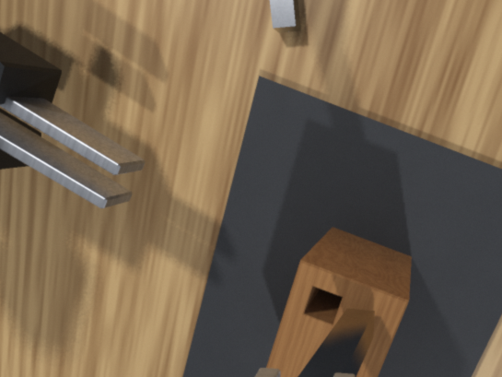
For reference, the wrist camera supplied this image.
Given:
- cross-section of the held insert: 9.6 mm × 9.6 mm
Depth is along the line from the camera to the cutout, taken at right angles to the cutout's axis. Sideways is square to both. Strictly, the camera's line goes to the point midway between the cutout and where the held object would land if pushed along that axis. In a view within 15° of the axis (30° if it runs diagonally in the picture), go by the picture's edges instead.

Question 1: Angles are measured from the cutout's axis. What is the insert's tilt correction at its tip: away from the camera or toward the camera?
The tip needs 2° toward the camera.
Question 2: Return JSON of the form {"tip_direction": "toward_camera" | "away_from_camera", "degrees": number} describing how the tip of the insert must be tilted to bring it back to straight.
{"tip_direction": "toward_camera", "degrees": 2}
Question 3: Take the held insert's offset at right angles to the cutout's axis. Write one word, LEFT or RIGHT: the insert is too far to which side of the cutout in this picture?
RIGHT
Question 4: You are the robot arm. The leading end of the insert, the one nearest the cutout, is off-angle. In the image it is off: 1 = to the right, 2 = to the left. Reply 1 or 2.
1
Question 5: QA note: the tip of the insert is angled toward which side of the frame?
Right
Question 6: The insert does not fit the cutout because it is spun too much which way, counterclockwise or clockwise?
counterclockwise
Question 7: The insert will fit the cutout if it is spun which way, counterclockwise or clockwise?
clockwise
